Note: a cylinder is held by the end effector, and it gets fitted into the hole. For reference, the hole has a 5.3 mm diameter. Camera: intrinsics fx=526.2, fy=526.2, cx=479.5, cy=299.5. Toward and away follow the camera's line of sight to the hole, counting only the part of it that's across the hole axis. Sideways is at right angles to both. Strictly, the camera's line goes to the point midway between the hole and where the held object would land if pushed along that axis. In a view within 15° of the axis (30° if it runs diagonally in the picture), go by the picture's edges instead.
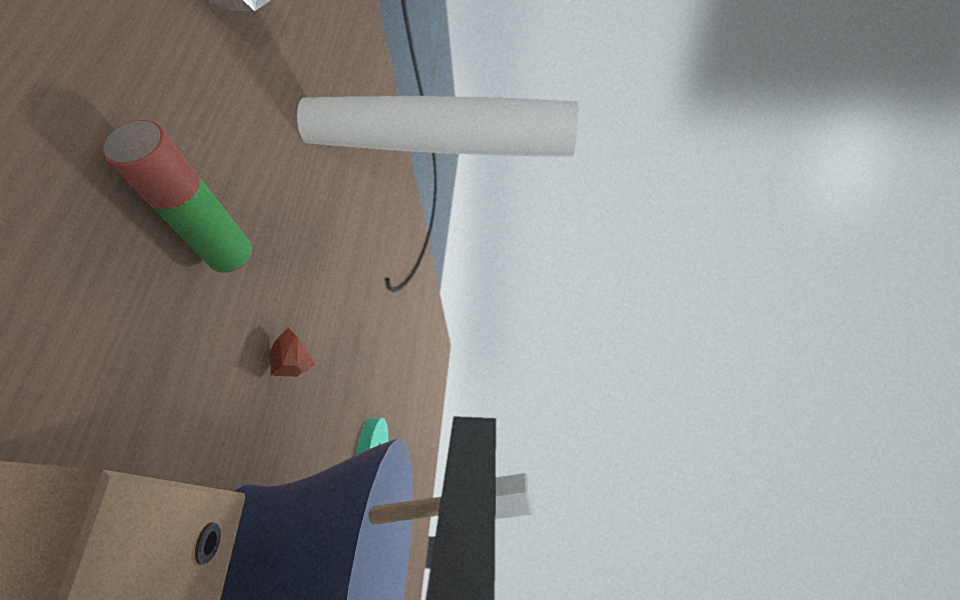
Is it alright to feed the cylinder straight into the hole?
No. Tilt the cylinder's tail end 11° down in the image and 12° away from the camera, pivoting on its tip. Move the cylinder 9.2 mm down in the image and 3.4 mm towards the camera. Then push it straight in.
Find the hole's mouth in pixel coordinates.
(211, 543)
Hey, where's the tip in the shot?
(371, 515)
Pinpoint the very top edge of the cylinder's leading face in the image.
(371, 508)
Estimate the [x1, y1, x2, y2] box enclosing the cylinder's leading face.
[368, 508, 374, 522]
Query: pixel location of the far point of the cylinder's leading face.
(374, 515)
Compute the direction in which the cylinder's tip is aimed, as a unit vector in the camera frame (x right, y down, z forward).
[-0.97, 0.20, 0.17]
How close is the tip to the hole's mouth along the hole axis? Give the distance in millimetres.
36.3 mm
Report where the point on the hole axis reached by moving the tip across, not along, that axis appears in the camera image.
(361, 557)
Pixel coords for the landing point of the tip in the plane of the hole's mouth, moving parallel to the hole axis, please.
(228, 503)
